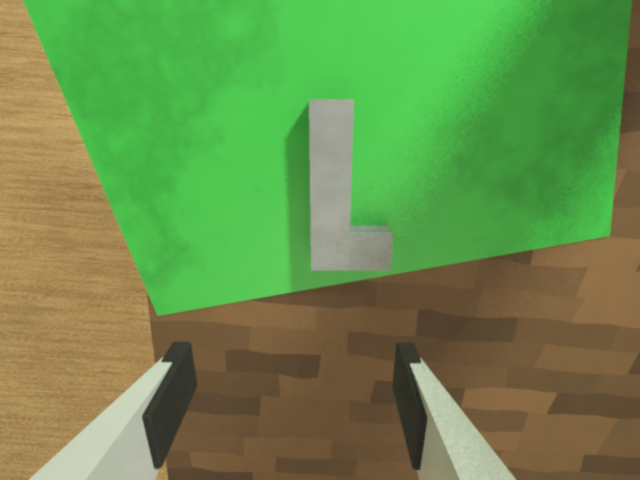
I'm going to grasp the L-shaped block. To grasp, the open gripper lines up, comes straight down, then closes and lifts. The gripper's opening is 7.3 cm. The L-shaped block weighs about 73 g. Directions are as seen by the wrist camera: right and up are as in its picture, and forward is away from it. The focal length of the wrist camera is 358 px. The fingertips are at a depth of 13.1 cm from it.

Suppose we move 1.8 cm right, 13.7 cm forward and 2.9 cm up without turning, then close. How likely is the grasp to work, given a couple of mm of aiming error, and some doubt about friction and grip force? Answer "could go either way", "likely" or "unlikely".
unlikely
